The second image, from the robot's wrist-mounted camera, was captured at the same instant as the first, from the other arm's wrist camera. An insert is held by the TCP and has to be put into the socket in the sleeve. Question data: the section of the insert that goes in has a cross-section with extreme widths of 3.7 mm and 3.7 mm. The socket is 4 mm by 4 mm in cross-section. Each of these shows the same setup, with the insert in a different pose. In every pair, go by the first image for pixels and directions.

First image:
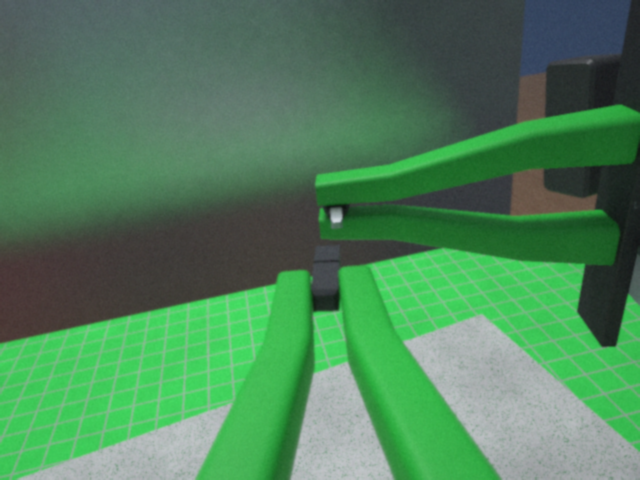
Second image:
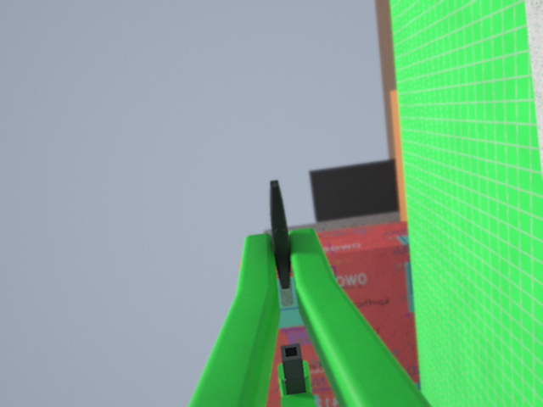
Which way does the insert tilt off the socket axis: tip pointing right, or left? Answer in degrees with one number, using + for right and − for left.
+2

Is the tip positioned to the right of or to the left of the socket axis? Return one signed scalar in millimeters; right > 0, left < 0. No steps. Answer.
+2.1

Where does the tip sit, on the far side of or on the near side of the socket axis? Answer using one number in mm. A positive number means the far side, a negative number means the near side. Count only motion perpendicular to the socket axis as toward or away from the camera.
+0.5
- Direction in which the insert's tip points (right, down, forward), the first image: [-0.01, 0.44, -0.90]

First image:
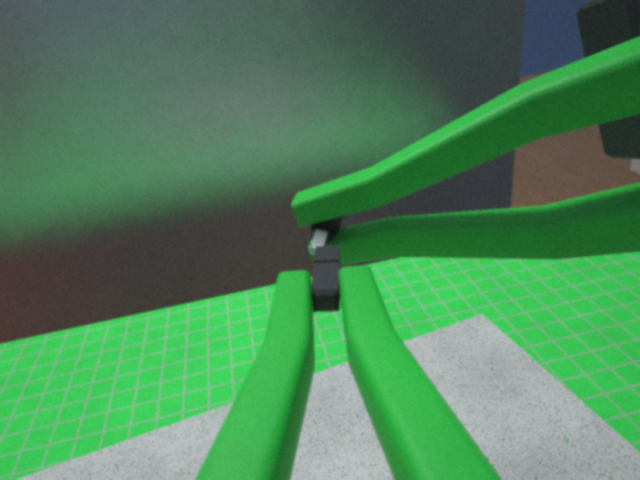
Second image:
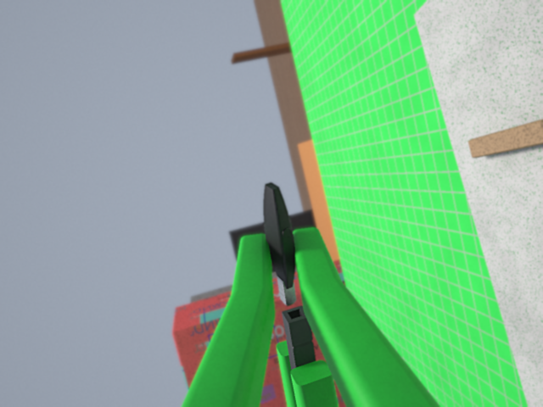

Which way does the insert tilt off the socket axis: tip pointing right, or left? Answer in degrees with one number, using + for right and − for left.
-6

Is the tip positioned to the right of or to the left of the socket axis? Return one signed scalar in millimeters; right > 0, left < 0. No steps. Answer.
-3.8
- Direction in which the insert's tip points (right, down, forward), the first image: [-0.16, 0.47, -0.87]

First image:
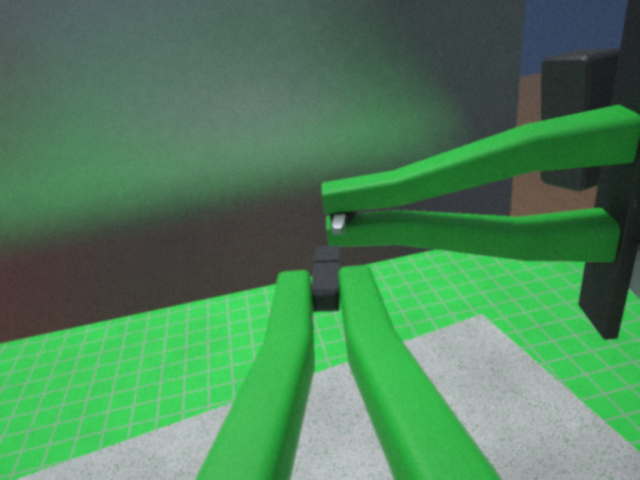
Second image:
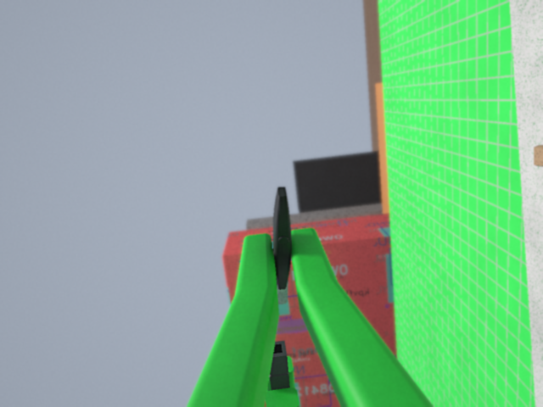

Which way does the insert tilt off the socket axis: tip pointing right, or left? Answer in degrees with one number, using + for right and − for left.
-4

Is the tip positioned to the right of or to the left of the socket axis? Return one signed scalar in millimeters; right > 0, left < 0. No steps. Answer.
+2.4

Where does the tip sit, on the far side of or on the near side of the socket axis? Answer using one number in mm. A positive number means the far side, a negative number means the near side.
+2.9
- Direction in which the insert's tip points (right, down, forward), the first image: [-0.13, 0.40, -0.91]

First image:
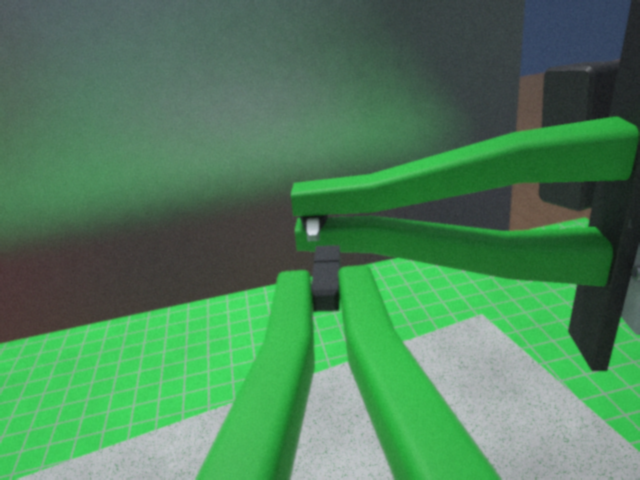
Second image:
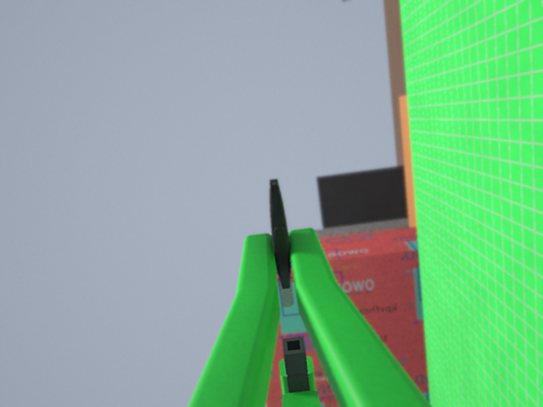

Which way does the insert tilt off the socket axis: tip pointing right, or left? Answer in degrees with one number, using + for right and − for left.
+3

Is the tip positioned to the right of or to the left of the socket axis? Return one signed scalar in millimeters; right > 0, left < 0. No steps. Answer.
-5.2

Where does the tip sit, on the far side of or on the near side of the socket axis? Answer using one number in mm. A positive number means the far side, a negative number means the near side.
+0.6
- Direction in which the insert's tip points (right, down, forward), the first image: [0.00, 0.45, -0.89]
